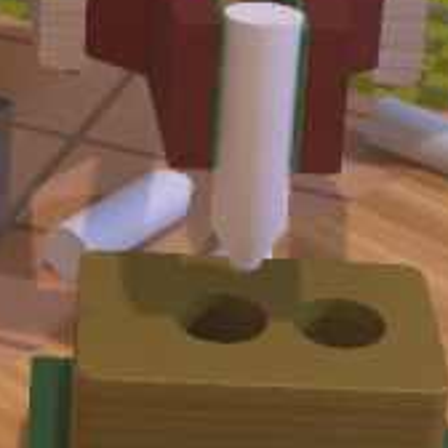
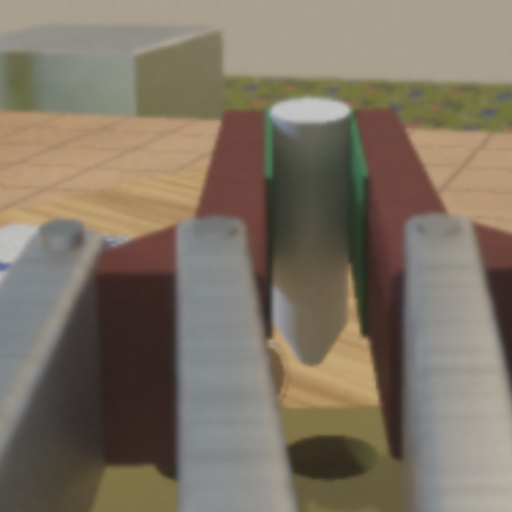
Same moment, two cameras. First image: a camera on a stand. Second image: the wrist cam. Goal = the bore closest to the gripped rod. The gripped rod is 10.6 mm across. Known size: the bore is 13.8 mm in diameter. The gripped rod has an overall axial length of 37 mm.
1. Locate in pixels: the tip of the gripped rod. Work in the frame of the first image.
(245, 265)

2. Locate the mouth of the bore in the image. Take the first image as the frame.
(220, 317)

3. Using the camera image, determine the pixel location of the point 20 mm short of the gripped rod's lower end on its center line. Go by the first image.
(255, 132)

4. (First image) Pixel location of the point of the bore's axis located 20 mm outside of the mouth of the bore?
(233, 198)

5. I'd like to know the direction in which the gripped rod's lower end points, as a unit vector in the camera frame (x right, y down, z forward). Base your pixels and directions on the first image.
[-0.08, 0.92, 0.39]

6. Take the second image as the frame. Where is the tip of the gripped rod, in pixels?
(311, 360)

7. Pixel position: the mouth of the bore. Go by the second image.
(329, 456)

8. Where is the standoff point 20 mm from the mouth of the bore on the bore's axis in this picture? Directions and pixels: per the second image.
(326, 317)

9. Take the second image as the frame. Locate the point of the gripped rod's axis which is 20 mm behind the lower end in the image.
(310, 228)

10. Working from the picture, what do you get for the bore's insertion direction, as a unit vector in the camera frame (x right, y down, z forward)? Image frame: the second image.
[0.02, 0.99, 0.12]

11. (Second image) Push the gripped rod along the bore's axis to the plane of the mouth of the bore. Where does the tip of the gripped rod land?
(312, 441)

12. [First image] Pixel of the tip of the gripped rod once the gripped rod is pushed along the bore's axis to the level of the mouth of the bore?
(237, 336)

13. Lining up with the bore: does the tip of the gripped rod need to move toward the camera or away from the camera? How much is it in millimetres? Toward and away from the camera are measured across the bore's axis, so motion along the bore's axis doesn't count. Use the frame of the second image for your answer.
5 mm toward

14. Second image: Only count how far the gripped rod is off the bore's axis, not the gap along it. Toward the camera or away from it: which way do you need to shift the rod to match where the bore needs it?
Toward

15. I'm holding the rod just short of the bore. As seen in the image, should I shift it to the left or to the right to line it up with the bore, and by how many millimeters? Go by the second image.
To the right, 2 mm

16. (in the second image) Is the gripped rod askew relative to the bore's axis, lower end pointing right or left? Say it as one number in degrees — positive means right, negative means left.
-1

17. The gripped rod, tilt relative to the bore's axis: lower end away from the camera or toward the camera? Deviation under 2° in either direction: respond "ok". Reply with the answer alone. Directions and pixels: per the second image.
away
